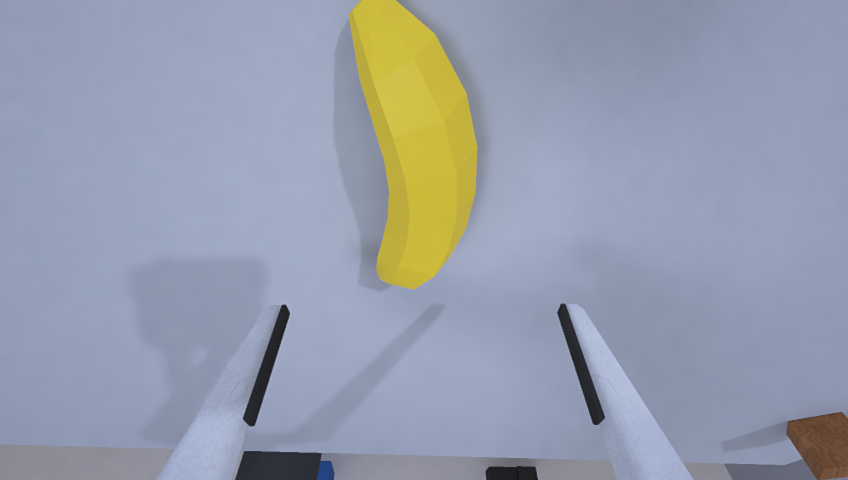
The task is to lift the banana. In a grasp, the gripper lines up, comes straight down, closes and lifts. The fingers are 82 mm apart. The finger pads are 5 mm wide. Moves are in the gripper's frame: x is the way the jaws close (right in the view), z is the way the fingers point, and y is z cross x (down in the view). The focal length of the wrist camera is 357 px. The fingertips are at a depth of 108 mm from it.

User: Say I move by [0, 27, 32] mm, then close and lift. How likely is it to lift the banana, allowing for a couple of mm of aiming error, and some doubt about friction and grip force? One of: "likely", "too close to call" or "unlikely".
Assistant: unlikely

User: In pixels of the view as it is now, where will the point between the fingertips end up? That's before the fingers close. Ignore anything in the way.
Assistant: [423, 281]

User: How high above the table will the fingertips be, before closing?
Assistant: 9 mm
